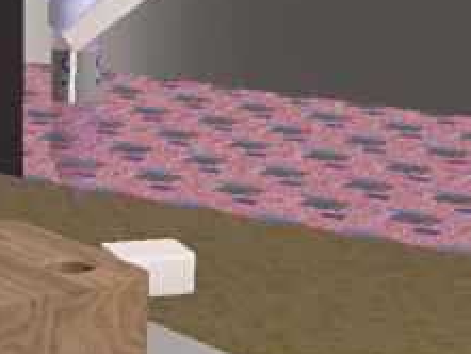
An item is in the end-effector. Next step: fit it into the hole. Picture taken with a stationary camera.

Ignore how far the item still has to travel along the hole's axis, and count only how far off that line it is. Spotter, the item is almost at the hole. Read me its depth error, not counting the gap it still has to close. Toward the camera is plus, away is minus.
-7 mm
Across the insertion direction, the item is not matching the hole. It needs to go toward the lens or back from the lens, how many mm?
Toward the lens, 7 mm.
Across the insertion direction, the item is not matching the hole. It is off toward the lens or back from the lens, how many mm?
Back from the lens, 7 mm.
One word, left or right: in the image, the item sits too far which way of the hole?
right
